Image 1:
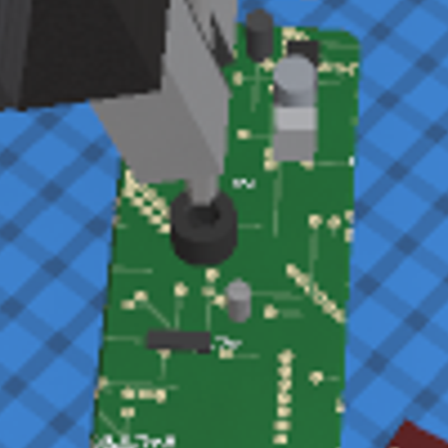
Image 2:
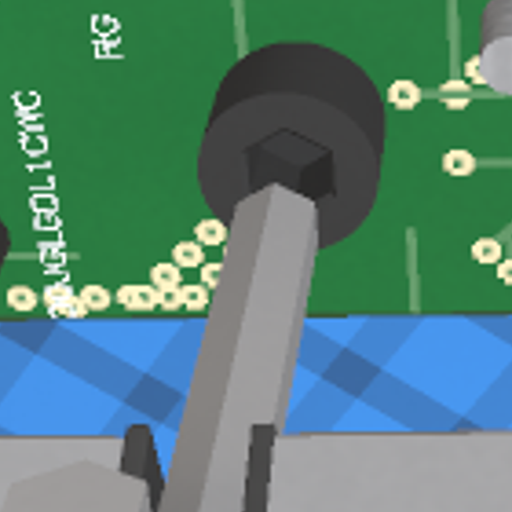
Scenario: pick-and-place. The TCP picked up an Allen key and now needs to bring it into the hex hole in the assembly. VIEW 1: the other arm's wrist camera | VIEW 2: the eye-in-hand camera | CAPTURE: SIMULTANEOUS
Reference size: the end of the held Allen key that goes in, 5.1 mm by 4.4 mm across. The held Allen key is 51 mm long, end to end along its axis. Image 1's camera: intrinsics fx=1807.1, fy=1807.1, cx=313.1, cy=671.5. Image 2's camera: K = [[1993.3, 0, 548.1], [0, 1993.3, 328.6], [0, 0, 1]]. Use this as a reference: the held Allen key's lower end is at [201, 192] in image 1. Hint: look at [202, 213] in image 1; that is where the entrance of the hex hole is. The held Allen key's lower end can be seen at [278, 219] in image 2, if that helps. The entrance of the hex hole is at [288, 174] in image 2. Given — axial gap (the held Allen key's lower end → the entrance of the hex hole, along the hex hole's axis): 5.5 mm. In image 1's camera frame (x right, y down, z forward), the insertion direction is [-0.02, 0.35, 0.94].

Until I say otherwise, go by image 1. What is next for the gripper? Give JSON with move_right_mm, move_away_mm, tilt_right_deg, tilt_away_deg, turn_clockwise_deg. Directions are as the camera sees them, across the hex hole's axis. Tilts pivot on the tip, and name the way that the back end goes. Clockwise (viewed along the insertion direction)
{"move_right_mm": 0.0, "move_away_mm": 0.0, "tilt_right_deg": 0, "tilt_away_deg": 0, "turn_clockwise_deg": 0}
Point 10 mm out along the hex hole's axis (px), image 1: [200, 175]
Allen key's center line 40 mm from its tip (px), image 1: [192, 15]
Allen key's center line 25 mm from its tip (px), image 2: [220, 484]
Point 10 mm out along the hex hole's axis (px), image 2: [269, 261]
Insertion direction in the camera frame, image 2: [-0.01, -0.54, 0.84]
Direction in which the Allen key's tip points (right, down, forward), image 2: [-0.01, -0.54, 0.84]
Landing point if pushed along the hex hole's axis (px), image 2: [288, 174]
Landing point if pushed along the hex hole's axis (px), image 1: [202, 213]
